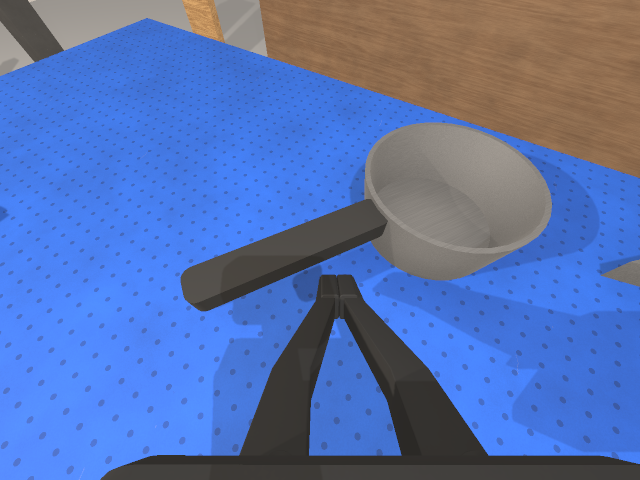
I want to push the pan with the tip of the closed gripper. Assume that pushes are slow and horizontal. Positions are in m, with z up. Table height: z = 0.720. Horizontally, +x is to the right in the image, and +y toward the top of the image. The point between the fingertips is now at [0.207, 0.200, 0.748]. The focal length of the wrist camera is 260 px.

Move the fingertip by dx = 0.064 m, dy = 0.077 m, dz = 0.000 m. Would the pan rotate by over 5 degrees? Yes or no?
Yes
